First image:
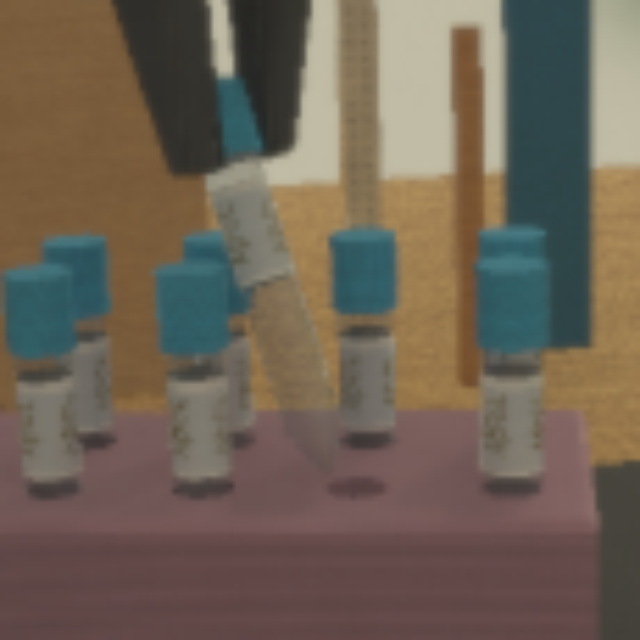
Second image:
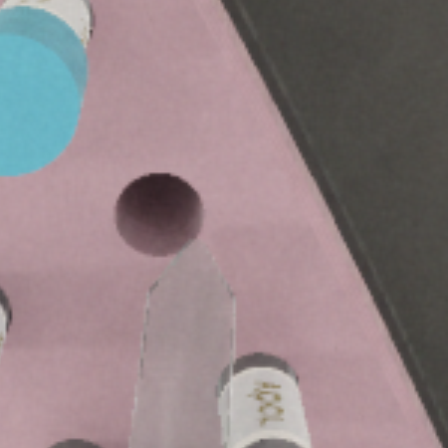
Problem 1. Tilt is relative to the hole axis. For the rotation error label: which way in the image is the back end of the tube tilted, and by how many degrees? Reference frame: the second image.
Left, 6°
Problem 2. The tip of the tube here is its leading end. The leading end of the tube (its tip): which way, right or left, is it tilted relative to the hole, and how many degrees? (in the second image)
Right, 6°
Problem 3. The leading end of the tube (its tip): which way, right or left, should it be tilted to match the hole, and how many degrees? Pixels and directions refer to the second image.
Left, 6°
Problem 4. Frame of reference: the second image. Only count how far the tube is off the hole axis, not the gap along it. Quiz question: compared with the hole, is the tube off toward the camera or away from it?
Away from it
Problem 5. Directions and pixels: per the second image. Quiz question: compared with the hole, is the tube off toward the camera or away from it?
Away from it
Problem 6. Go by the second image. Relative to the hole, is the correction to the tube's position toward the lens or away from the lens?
Toward the lens
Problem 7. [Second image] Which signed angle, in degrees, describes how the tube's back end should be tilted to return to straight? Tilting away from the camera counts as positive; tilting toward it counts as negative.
-22°
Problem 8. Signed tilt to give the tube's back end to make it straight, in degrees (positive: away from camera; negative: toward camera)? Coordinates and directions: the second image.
-22°
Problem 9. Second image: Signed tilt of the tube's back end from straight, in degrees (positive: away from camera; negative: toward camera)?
+22°
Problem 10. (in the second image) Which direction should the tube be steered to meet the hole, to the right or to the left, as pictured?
It should be steered to the left.
